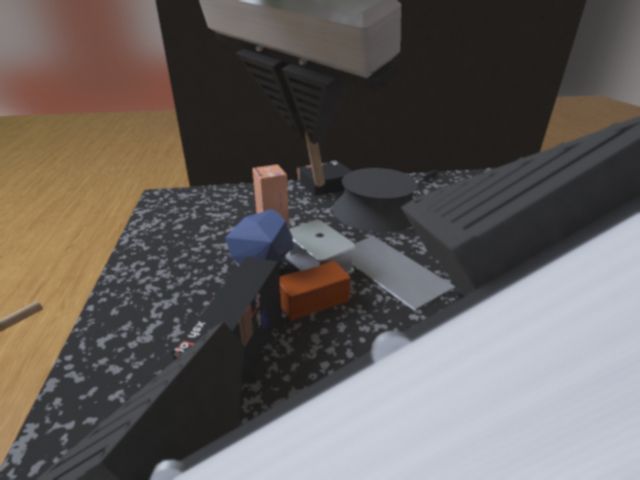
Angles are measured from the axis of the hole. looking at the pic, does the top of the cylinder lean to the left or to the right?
left
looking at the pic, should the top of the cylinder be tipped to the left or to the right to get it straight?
right
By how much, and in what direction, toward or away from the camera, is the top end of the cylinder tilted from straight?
18° toward the camera
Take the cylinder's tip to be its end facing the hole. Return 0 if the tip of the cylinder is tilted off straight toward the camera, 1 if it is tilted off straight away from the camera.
1
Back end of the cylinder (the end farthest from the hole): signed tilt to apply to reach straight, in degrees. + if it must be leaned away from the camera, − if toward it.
18°
